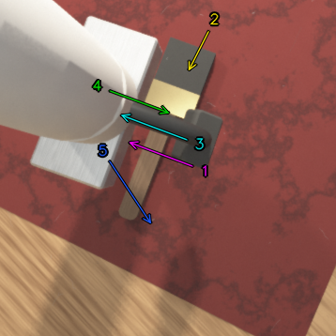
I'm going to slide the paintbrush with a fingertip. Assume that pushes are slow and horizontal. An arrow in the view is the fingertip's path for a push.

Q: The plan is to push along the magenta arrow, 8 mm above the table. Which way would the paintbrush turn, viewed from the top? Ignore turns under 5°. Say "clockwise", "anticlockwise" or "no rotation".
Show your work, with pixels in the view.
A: The push goes from (192, 166) to (130, 142).
In the view, it goes mostly left.
The center of mass is at (167, 112).
The push's line passes below the center of mass.
Pushing left, below the center of mass, turns it clockwise.
Answer: clockwise
